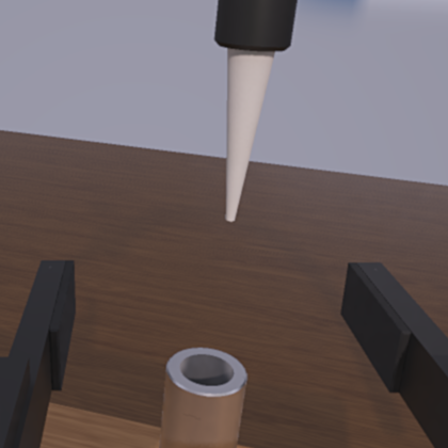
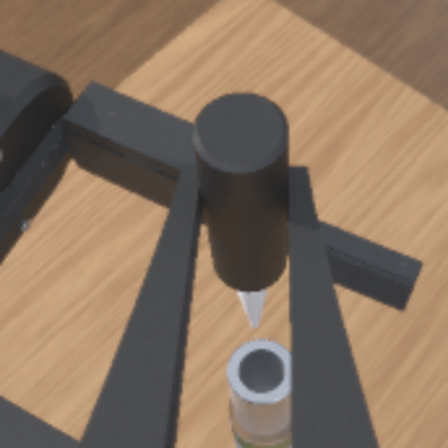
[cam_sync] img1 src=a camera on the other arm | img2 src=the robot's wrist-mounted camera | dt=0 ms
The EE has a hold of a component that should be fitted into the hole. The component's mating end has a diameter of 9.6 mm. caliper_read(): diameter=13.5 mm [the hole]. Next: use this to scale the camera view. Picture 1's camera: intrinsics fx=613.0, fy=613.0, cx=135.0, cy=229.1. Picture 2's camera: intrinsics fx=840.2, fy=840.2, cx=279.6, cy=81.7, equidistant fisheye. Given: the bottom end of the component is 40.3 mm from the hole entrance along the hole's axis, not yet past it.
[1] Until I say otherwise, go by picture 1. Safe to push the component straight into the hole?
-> Yes. It's lined up and straight, so guide it straight in.
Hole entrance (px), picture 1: (206, 369)
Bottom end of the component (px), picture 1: (230, 219)
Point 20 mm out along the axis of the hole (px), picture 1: (215, 298)
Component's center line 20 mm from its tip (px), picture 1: (241, 131)
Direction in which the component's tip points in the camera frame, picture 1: [-0.06, 0.92, 0.38]
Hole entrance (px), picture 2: (261, 371)
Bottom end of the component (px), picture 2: (254, 324)
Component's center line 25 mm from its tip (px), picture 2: (251, 283)
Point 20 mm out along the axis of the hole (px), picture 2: (260, 348)
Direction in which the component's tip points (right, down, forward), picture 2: [0.00, 0.61, 0.80]
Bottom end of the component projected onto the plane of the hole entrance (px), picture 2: (258, 373)
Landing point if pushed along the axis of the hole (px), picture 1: (211, 370)
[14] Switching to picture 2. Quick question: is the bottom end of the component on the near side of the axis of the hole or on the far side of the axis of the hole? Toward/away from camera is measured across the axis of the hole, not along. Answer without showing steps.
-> Near side
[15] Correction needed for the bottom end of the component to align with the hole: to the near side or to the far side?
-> Far side
